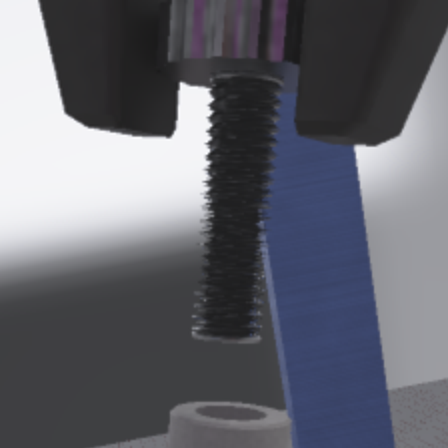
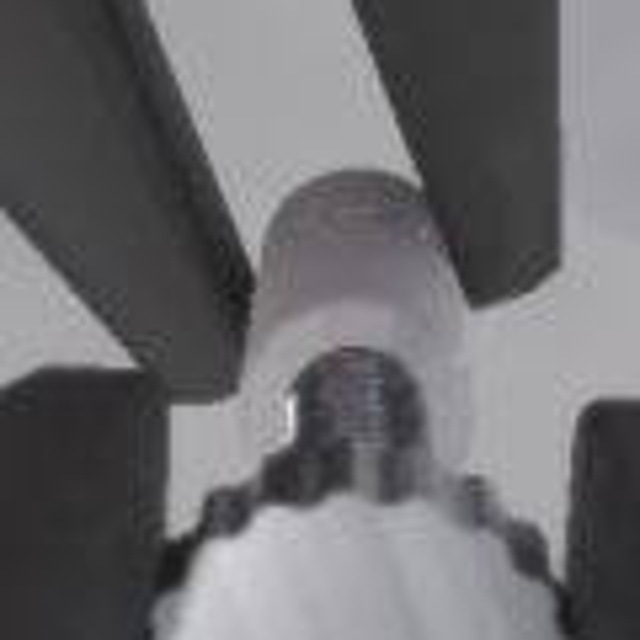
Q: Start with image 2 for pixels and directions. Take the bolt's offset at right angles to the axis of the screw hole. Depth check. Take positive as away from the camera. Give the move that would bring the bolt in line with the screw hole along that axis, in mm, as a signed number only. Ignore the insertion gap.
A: +3.0

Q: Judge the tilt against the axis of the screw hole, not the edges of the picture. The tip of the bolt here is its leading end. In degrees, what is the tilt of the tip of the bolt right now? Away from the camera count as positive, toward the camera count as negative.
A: -2°

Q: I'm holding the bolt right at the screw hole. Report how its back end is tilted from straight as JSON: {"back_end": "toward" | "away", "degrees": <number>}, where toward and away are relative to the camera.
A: {"back_end": "away", "degrees": 2}

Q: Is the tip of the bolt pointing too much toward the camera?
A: Yes
